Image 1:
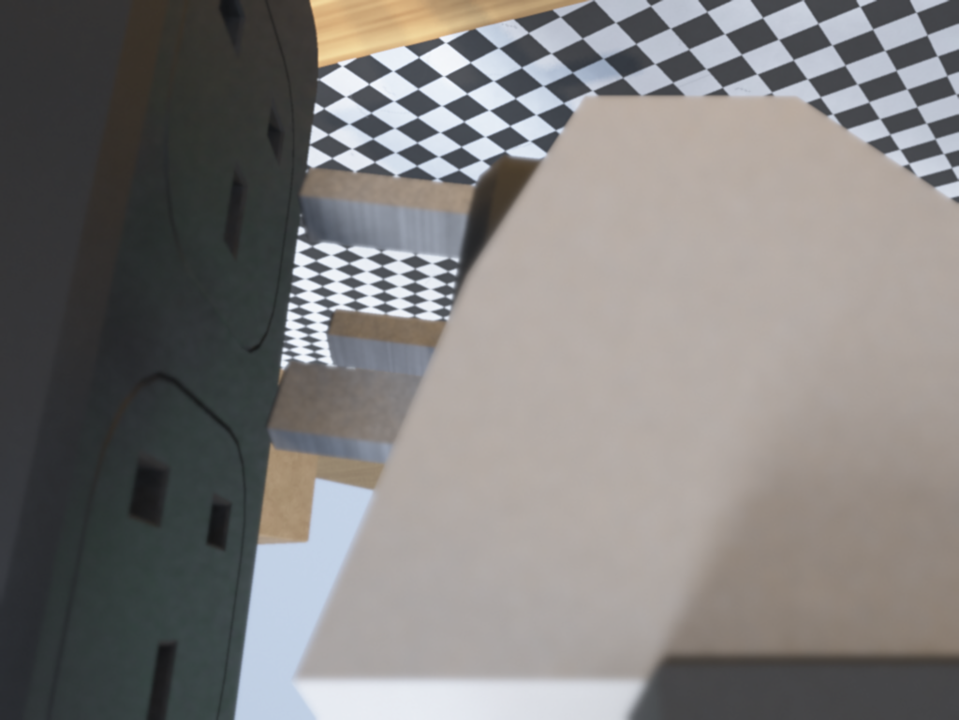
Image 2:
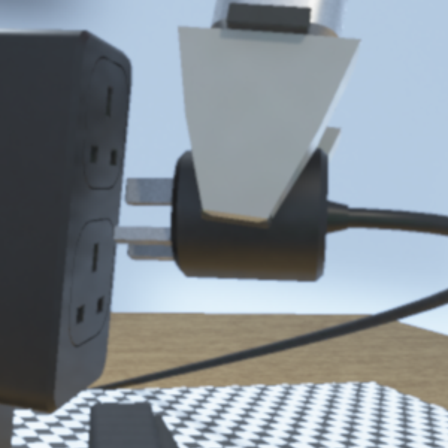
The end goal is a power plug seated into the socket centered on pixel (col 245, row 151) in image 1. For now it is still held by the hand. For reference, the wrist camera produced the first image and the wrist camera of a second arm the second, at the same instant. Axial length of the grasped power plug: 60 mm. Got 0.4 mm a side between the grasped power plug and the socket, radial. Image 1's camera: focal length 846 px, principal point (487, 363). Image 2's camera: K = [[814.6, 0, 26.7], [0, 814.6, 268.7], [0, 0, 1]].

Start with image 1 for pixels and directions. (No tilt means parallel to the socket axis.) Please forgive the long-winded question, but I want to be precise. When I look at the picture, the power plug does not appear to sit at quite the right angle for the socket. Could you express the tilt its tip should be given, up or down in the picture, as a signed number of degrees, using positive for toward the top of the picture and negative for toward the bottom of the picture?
-3.2°
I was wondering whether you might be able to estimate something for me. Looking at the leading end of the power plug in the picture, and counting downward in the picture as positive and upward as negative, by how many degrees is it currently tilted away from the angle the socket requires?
-3.2°
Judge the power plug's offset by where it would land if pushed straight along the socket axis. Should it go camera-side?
No.
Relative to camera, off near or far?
Near
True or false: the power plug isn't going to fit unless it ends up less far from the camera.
False
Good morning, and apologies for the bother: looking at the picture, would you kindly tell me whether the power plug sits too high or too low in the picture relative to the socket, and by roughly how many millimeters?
Too low, by 20 mm
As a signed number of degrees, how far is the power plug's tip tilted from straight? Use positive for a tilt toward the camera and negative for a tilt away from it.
-4.3°
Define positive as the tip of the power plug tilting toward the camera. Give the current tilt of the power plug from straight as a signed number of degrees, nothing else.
-4.3
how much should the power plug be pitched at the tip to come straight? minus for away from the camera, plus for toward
+4.3°
